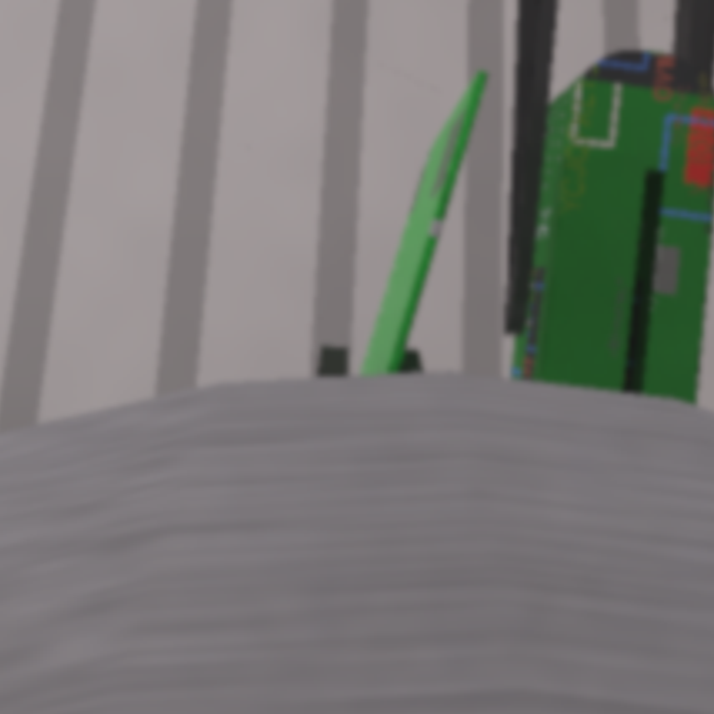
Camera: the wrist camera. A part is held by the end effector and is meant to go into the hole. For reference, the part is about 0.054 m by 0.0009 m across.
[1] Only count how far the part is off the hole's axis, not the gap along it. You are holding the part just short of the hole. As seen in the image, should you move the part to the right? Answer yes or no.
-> Yes
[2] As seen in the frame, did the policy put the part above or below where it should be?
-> Above
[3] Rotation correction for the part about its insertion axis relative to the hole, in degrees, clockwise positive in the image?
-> -9
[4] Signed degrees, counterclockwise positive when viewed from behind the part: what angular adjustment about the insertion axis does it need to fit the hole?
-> +9
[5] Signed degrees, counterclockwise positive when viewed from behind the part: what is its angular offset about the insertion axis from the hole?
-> -9
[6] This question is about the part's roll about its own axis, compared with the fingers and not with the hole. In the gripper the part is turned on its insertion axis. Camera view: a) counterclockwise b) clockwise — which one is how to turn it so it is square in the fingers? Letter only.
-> a
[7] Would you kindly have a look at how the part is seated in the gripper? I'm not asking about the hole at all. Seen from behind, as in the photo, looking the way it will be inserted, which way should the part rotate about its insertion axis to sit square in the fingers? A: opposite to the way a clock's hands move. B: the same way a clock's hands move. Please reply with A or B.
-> A
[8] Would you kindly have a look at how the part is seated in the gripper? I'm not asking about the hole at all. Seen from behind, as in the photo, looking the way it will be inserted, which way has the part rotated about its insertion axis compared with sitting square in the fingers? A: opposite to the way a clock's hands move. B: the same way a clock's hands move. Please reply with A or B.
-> B
